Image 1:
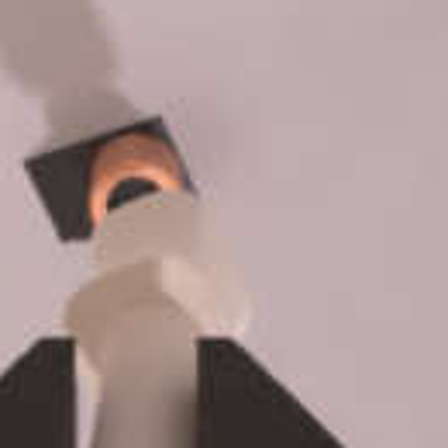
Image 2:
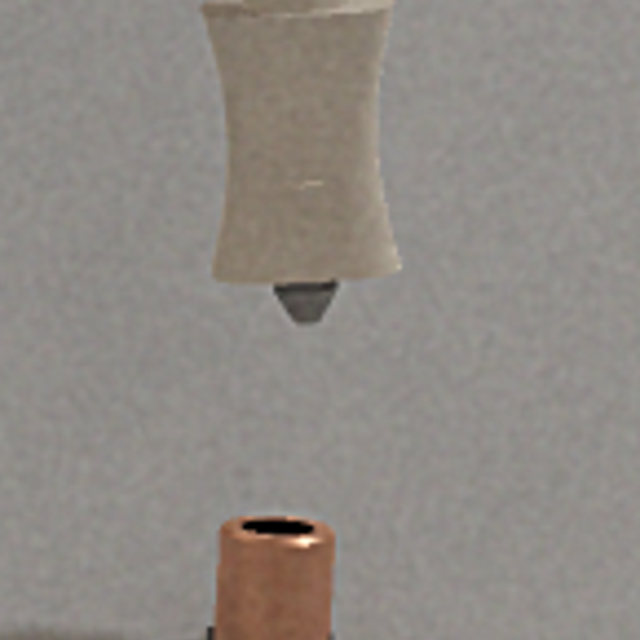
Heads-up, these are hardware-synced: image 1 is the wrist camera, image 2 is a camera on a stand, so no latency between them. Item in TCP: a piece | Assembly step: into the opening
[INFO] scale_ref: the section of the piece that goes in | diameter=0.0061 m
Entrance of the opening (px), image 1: [136, 206]
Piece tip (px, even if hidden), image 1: [172, 264]
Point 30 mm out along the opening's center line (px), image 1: [136, 302]
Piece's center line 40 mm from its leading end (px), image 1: [151, 404]
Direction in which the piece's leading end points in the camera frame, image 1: [0.07, -0.10, 0.99]
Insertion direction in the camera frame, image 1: [0.00, -0.18, 0.98]
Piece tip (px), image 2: [307, 321]
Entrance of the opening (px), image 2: [278, 527]
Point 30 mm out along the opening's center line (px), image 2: [297, 212]
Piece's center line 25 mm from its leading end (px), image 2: [298, 57]
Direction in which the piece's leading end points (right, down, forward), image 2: [0.07, 0.94, 0.32]
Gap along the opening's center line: 19.1 mm
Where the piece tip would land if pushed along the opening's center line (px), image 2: [294, 520]
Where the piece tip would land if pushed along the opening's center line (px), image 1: [168, 207]
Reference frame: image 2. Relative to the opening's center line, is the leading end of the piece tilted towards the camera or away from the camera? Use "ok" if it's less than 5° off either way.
ok
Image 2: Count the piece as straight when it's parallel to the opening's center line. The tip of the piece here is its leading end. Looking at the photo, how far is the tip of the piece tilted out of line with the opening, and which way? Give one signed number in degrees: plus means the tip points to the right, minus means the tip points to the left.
5.2°
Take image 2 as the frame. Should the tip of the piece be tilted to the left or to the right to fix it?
The tip should be tilted to the left.
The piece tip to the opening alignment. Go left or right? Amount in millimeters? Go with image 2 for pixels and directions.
Left, 1.5 mm
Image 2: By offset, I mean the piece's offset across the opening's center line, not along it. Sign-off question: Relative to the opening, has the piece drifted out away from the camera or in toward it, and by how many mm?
Out away from the camera, 3.5 mm
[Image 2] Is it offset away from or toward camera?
Away
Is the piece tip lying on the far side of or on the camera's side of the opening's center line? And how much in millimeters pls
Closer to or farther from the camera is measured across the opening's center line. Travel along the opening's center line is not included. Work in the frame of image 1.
Far side, 0.2 mm
